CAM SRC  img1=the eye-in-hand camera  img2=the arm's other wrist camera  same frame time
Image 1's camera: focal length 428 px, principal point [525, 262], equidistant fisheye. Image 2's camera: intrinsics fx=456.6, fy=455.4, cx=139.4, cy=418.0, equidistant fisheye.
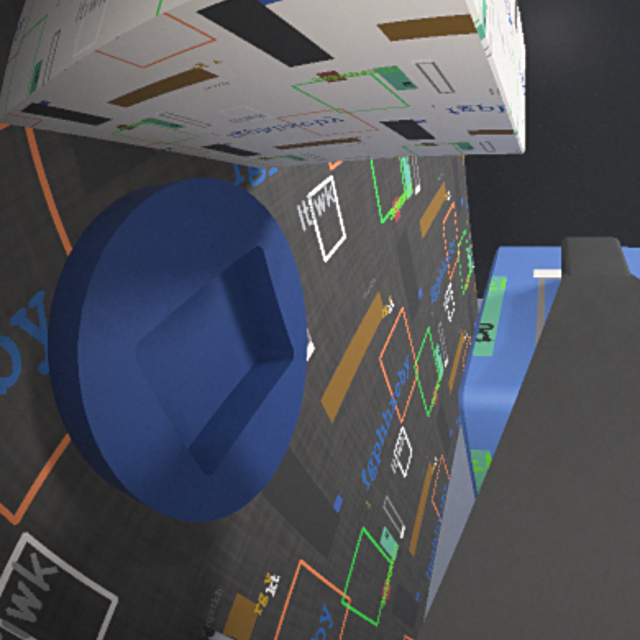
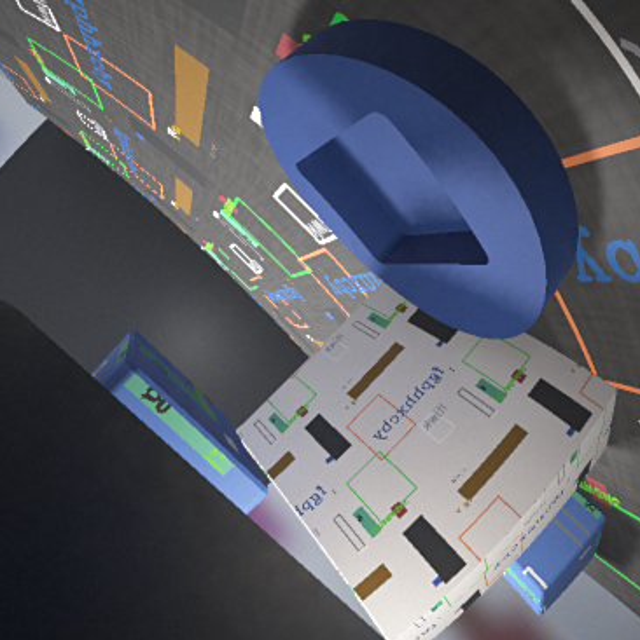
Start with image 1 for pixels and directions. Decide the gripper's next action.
It's lined up and straight, so guide it straight in.
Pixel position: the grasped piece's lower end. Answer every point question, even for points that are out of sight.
[488, 379]
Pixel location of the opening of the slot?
[229, 354]
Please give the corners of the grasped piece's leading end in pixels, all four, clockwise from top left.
[496, 247], [503, 371], [481, 530], [457, 396]
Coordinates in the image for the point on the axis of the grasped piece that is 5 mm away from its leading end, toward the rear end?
[511, 380]
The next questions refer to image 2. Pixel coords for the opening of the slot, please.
[381, 203]
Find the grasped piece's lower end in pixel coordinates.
[192, 396]
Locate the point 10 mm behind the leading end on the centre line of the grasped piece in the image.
[164, 423]
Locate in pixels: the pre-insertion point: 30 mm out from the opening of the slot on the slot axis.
[308, 278]
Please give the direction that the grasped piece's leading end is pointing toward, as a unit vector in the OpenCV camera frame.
[0.68, -0.69, -0.22]
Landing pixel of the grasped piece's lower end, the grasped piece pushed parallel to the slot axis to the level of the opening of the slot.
[381, 203]
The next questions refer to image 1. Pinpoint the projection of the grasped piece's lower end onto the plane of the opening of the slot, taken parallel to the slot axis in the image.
[229, 354]
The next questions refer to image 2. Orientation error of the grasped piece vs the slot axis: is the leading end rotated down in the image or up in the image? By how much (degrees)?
0°
